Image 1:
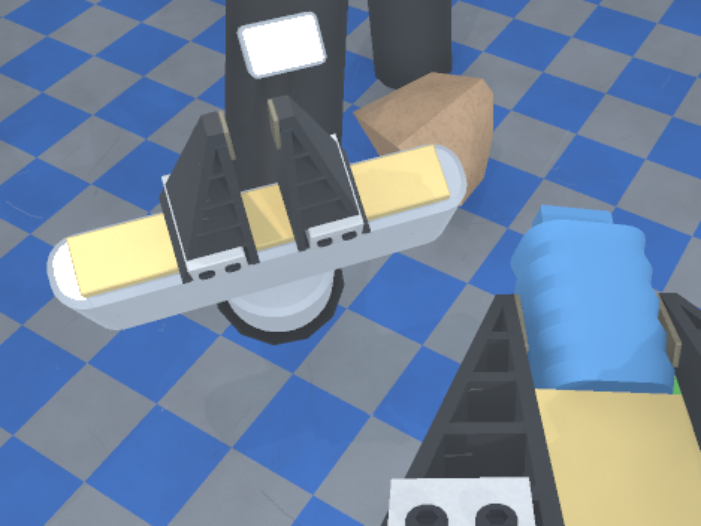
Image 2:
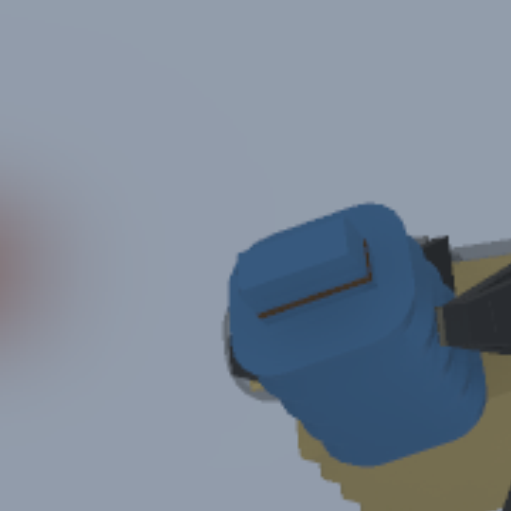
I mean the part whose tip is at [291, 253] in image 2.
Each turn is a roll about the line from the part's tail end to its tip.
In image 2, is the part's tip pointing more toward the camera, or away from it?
toward

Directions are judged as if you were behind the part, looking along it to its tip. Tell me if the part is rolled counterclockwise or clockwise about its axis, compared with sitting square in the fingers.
clockwise

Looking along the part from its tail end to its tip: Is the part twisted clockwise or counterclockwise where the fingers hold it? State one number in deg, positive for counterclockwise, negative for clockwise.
-13

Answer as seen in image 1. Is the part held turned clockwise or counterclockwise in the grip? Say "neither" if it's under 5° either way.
clockwise
